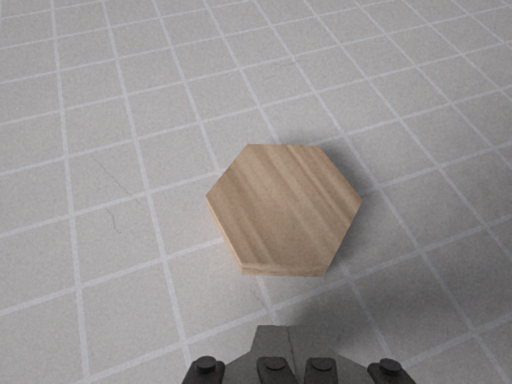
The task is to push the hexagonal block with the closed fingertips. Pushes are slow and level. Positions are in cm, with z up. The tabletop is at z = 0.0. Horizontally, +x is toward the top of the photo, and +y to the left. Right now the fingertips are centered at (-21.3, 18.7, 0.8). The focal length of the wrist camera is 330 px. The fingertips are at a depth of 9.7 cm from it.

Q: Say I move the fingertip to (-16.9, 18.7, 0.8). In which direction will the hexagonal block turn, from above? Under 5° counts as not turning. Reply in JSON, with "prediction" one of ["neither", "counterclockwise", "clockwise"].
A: {"prediction": "neither"}

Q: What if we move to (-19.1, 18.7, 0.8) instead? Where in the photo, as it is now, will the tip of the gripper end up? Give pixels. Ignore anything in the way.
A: (283, 277)

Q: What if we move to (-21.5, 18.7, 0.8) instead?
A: (286, 358)
